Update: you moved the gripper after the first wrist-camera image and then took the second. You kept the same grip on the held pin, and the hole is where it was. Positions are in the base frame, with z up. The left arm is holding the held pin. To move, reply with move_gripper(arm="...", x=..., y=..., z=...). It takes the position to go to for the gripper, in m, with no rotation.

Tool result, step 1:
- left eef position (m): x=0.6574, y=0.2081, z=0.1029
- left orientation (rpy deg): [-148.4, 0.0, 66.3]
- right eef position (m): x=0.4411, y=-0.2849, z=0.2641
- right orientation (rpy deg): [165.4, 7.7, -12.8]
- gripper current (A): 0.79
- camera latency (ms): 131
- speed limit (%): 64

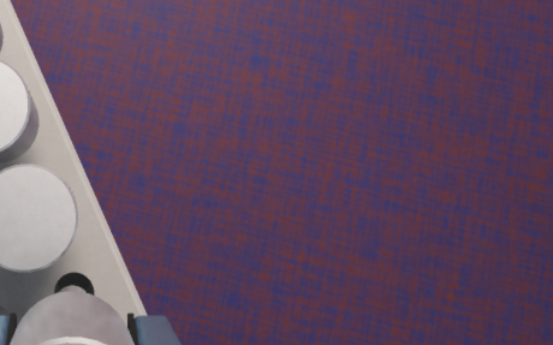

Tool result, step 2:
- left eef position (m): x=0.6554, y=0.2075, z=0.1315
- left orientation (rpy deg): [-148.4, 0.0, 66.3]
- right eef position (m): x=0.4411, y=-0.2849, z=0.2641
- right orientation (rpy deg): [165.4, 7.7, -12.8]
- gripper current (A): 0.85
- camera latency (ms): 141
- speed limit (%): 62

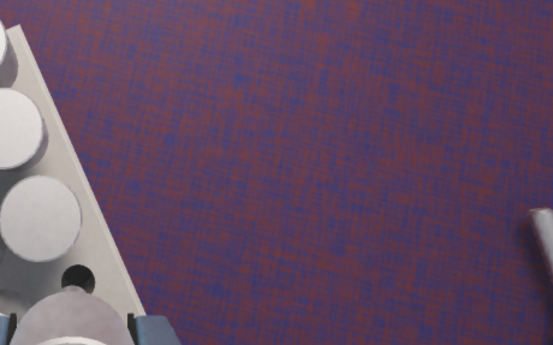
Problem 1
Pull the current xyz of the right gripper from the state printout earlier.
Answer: x=0.4411, y=-0.2849, z=0.2641
